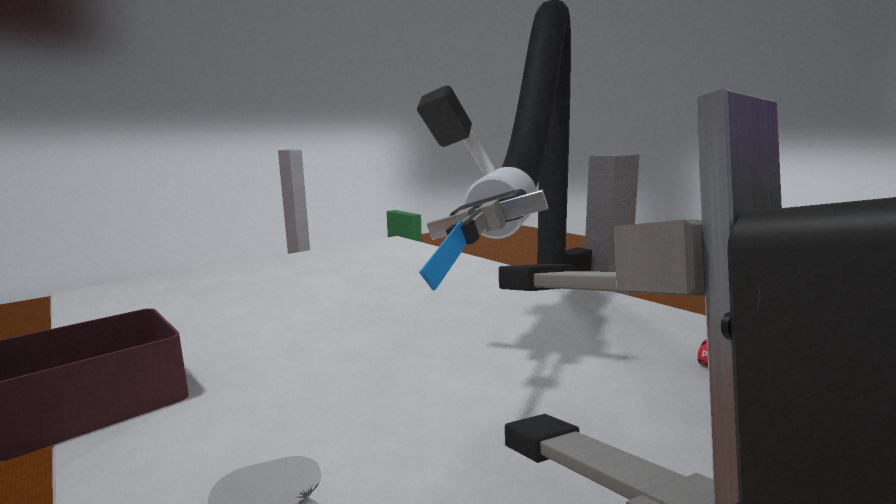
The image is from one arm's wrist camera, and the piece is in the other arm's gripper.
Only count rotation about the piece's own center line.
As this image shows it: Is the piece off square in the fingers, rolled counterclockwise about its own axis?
Yes

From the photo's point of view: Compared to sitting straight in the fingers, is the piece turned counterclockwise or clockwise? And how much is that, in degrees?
16 degrees counterclockwise
